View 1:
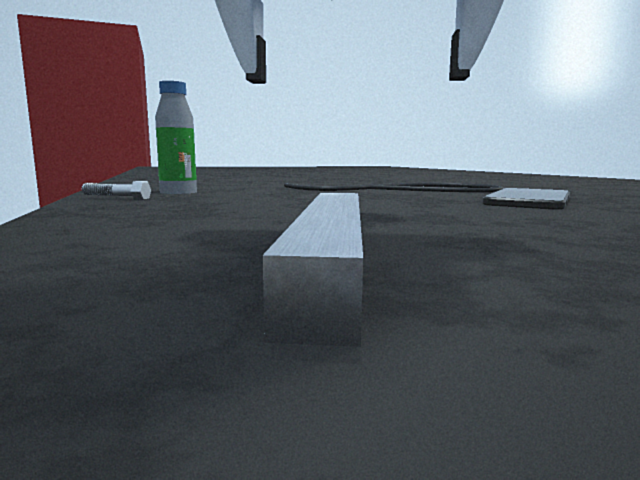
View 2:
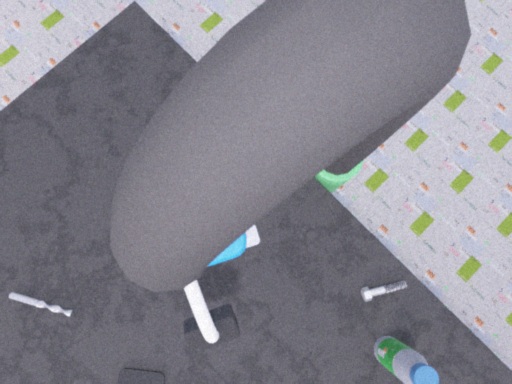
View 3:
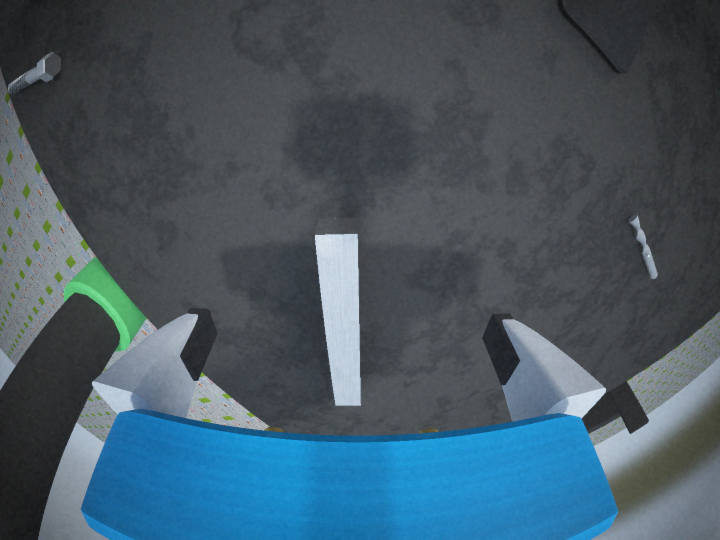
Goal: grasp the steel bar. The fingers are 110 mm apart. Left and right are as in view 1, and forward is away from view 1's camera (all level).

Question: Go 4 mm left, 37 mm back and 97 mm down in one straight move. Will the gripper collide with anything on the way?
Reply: Yes.
